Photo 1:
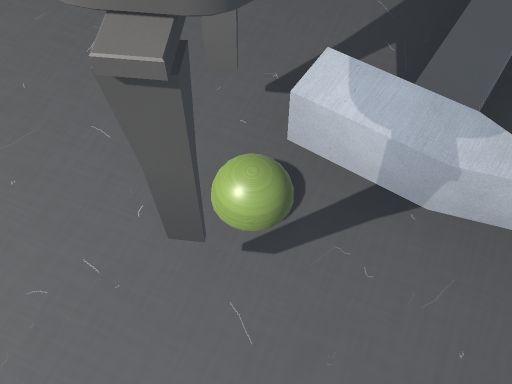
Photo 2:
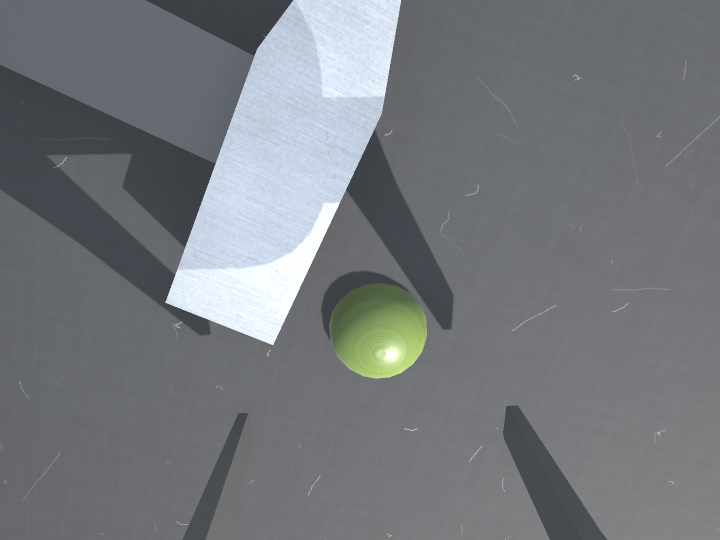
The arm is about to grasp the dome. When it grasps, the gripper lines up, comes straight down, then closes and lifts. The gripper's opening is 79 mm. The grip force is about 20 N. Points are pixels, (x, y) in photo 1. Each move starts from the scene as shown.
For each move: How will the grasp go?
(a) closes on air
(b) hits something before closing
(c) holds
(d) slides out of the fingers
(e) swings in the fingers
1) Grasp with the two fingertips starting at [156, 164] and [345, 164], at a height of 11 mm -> b
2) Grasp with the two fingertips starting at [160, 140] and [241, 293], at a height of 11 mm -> a
